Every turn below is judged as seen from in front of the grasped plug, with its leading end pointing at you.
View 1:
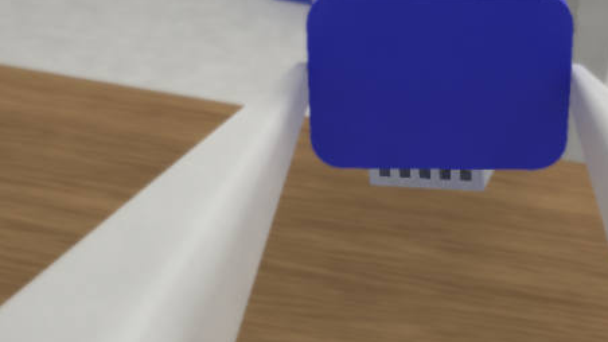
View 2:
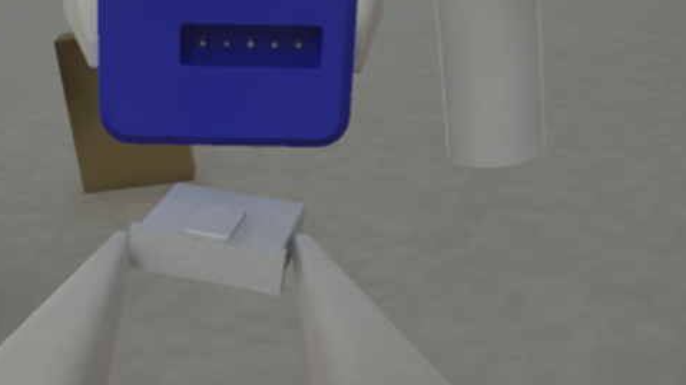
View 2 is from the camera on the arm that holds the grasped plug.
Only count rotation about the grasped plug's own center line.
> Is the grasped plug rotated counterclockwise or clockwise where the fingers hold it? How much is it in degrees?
counterclockwise, 4°

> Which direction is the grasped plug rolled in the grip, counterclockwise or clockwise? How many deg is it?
counterclockwise, 4°
